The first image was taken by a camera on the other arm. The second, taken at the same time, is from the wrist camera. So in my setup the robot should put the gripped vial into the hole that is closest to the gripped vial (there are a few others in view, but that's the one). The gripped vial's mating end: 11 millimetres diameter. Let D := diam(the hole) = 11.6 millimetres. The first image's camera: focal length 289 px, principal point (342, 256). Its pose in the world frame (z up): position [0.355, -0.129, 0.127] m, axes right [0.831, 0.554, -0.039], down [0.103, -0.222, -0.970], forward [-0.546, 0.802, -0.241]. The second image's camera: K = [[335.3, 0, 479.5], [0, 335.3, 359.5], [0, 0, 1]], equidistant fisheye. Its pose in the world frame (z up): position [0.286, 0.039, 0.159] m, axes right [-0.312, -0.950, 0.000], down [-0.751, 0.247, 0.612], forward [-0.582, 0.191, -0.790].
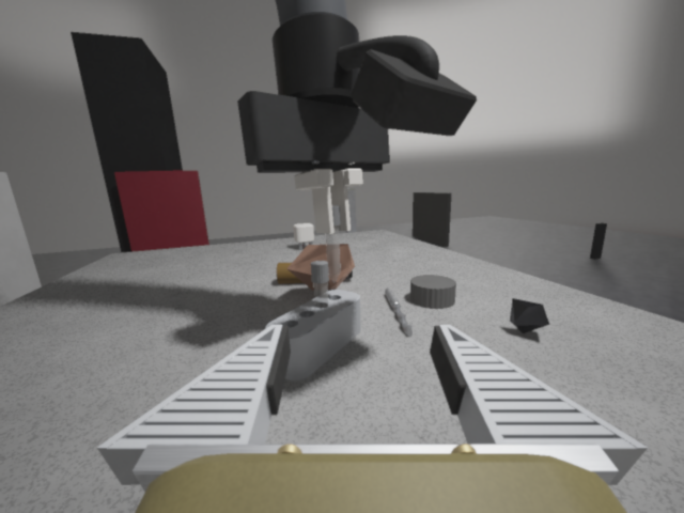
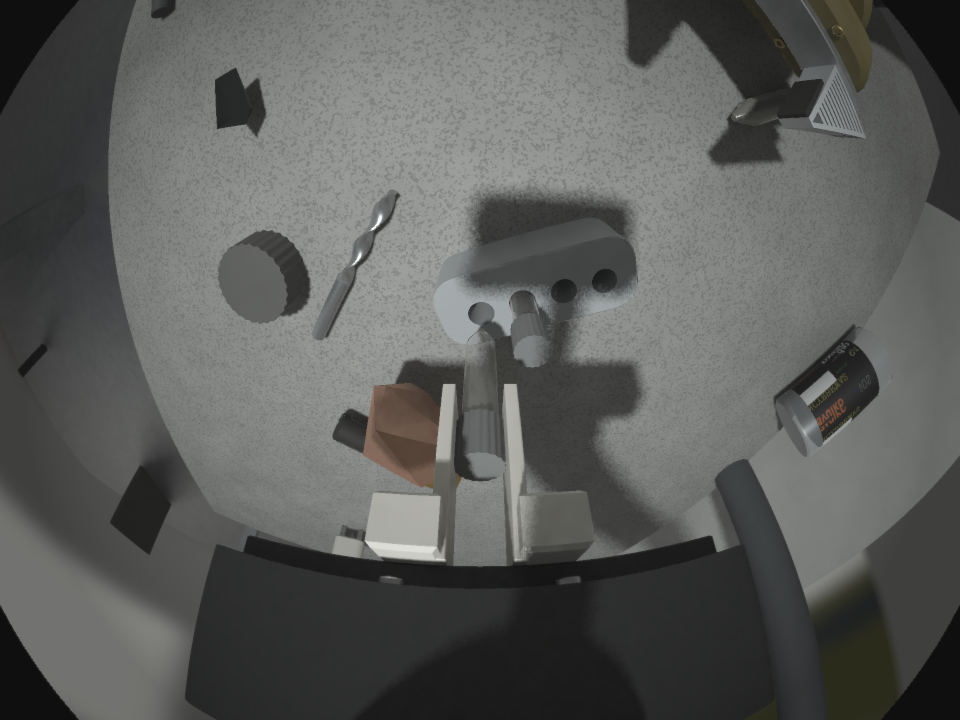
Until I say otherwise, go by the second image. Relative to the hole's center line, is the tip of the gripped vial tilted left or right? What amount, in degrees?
0°
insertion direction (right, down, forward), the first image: [0.04, 0.97, 0.24]
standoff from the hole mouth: 14 mm
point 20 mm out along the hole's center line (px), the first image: (333, 275)
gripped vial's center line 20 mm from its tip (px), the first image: (333, 259)
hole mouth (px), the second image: (481, 313)
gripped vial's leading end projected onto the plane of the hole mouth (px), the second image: (480, 313)
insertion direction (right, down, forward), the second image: [0.00, -0.61, 0.79]
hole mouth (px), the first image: (334, 297)
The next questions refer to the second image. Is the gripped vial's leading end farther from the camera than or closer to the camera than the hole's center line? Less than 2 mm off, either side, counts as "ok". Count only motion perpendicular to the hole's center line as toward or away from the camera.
ok
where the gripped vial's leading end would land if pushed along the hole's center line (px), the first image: (335, 297)
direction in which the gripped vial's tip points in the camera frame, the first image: [0.03, 0.97, 0.24]
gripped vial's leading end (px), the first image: (334, 282)
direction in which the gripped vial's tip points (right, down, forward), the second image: [0.01, -0.61, 0.79]
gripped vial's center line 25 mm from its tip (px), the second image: (480, 370)
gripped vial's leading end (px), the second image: (480, 331)
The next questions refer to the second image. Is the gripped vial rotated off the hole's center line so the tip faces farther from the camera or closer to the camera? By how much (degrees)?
0°
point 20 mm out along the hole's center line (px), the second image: (481, 339)
